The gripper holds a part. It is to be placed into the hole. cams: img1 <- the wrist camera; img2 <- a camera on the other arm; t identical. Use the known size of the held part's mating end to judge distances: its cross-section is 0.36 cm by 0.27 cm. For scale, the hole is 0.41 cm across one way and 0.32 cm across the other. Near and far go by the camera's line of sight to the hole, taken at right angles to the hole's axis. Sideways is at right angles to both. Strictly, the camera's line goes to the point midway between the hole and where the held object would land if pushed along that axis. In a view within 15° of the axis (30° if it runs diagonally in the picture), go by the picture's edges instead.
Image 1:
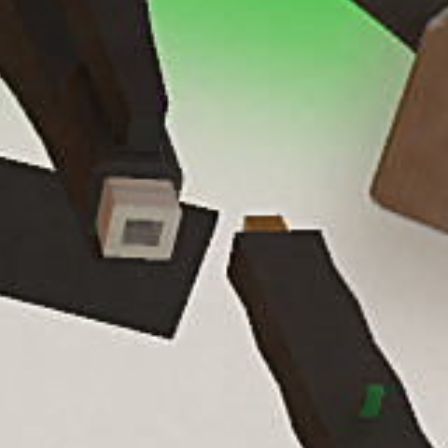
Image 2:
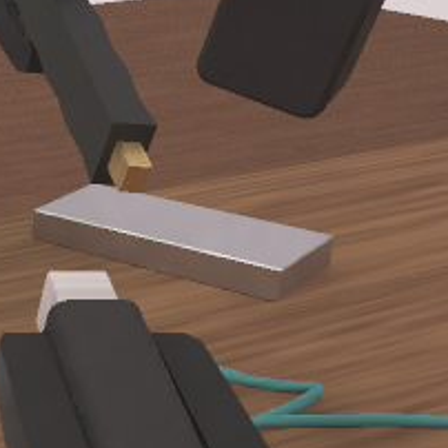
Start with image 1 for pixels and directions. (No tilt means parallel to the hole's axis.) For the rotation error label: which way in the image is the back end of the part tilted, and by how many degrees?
Right, 2°
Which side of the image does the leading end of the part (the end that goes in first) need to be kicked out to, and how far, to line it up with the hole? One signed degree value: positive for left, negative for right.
-2°
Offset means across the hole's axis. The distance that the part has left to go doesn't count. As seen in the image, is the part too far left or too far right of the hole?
Too far right
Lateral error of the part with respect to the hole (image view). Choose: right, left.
Right
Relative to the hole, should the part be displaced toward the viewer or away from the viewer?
Away from the viewer
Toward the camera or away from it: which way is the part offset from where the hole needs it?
Toward
